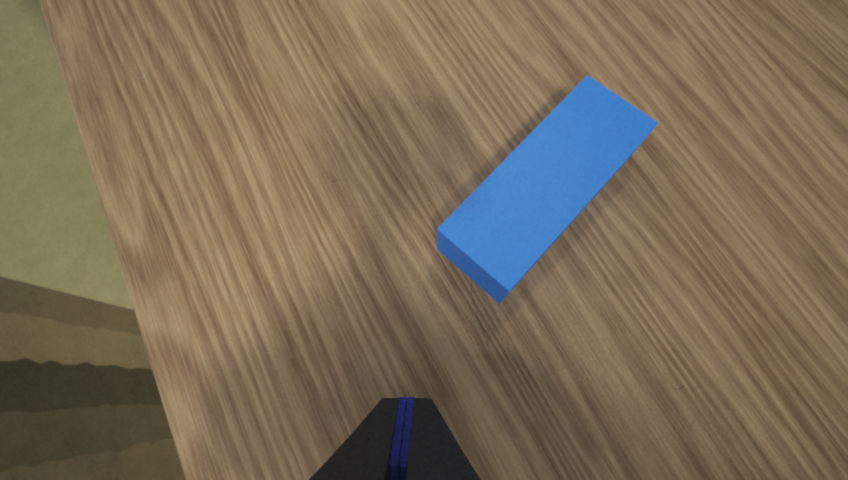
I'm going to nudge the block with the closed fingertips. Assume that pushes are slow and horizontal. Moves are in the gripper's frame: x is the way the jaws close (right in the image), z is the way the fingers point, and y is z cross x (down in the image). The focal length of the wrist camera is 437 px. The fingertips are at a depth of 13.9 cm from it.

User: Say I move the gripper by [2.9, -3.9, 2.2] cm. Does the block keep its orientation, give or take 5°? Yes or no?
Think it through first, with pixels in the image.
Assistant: The push goes from [407, 410] to [493, 272].
In the image, it goes mostly up.
The center of mass is at [544, 188]. Projected to the push's height, it's at [541, 193].
The push's line passes through the center of mass.
Pushing up, through the center of mass, slides it with almost no turn.
Answer: Yes

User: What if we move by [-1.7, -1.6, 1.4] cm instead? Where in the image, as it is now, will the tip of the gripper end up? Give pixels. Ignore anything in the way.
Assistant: [361, 345]
